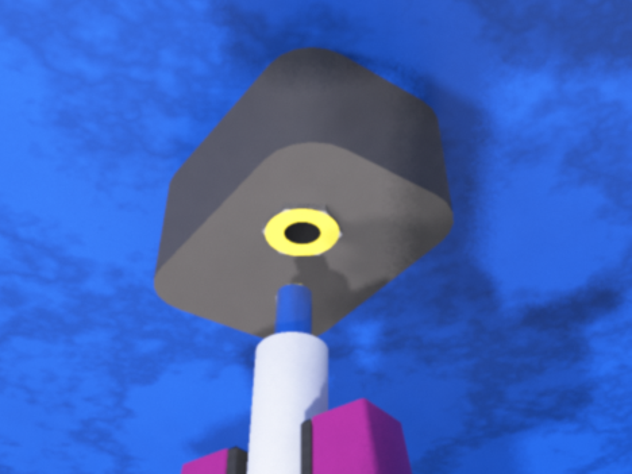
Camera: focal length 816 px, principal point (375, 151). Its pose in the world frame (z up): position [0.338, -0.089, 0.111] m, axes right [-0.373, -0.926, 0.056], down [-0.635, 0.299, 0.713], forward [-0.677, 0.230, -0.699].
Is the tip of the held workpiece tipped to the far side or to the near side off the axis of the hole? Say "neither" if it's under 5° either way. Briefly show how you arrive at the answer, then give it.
If it were straight, the held workpiece would be seen about 55° from end-on
It's seen about 54° from end-on
Its rear end leans 55 - 54 = 1° to the near side, so its tip points to the far side
=> neither

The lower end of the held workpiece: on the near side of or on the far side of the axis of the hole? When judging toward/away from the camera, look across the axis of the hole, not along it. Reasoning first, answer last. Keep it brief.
Tip at (294, 290), hole at (302, 233)
Gap along the axis ≈ 12.1 mm
Pushed straight in, it lands at (295, 229)
Its miss has a component of 3.3 px to the near side
Scale that way ≈ 3.8 px/mm
Offset = 3.3 / 3.8 = 0.9 mm
=> Near side

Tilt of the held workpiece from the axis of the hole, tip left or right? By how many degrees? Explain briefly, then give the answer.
Tip at (294, 290)
20 mm back along its center line: (290, 409)
If it were straight, that would be at (292, 410)
The difference has a component of 2.3 px left
At about 7.28 px/mm, that's 2.3 / 7.28 = 0.3 mm
Its rear end leans asin(0.3 / 20) = 1° that way, so its tip points right
=> 1° right

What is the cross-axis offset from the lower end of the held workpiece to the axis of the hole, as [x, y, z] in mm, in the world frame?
[-1.3, -0.6, 0.0]

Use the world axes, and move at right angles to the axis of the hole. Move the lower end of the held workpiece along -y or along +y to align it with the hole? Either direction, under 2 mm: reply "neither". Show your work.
Move right ≈ 1.1 mm, along [-0.44, -0.90, 0.00]
Move to the far side ≈ 0.9 mm, along [-0.90, 0.44, 0.00]
y: 1.1 × -0.9 + 0.9 × 0.44 = -0.6 mm
=> neither

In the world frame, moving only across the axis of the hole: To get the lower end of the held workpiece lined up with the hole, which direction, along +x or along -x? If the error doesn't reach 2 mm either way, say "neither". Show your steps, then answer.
Move right ≈ 1.1 mm, along [-0.44, -0.90, 0.00]
Move to the far side ≈ 0.9 mm, along [-0.90, 0.44, 0.00]
x: 1.1 × -0.44 + 0.9 × -0.9 = -1.3 mm
=> neither

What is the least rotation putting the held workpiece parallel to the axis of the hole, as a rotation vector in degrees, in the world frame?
[0, -1, 0]

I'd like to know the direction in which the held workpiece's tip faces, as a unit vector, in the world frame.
[-0.03, -0.01, -1.00]

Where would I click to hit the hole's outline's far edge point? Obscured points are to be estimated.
(302, 244)

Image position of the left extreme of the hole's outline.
(283, 232)

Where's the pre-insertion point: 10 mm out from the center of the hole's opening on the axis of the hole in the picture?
(301, 282)

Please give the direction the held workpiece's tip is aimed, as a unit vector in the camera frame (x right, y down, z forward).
[-0.04, -0.70, 0.71]
